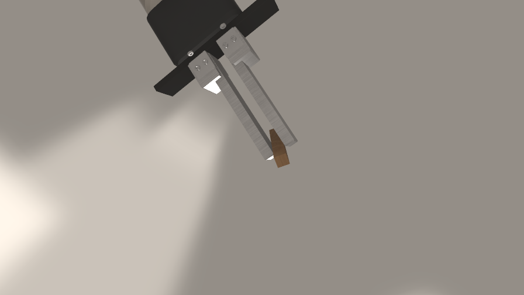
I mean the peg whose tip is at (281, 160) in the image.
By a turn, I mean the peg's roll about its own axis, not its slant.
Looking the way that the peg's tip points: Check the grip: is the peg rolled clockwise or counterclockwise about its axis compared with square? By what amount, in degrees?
Counterclockwise, 16.0°
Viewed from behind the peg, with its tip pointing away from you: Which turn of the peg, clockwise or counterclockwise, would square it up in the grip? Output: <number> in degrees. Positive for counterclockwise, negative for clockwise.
-16.0
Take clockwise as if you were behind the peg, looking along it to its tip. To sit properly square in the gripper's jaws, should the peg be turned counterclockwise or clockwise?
Clockwise
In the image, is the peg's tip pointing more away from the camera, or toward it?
Toward
